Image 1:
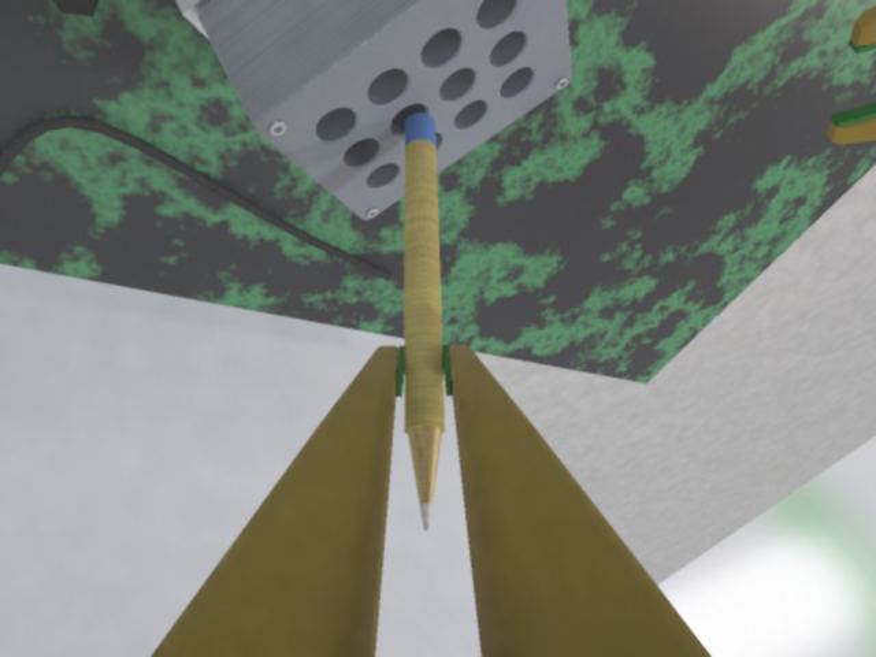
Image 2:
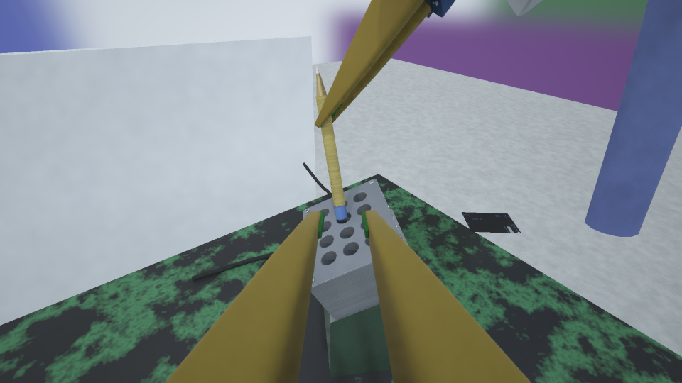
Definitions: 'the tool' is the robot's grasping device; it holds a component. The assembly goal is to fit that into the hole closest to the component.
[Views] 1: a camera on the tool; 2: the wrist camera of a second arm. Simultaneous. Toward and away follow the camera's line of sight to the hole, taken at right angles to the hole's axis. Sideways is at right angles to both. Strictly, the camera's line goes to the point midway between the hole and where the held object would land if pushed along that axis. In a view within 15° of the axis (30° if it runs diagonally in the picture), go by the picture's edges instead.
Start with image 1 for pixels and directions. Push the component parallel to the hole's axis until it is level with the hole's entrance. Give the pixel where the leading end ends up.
(417, 118)
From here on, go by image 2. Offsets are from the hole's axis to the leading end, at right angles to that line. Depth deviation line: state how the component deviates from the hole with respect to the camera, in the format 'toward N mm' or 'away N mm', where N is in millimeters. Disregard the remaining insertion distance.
toward 2 mm
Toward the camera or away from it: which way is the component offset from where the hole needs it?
Toward
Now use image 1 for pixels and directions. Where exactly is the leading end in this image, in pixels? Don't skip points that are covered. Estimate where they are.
(420, 122)
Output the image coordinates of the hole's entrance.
(409, 120)
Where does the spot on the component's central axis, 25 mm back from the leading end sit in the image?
(420, 177)
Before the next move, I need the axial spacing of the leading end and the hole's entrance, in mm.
2
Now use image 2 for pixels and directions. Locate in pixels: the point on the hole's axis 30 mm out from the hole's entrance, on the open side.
(330, 194)
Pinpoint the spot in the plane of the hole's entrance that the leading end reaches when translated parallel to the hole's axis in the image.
(342, 220)
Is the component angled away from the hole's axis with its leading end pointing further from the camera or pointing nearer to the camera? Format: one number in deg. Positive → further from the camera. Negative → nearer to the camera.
-20
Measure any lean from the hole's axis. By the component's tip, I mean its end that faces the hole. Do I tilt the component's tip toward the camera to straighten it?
No.
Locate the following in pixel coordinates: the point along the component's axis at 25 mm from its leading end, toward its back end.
(337, 192)
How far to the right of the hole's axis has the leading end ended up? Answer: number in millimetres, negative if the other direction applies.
-2
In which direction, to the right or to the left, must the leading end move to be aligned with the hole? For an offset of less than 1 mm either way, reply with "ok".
Right
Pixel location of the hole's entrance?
(343, 217)
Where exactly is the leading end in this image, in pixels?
(342, 218)
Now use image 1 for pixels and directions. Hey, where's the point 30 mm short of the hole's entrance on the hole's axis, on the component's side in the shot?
(450, 186)
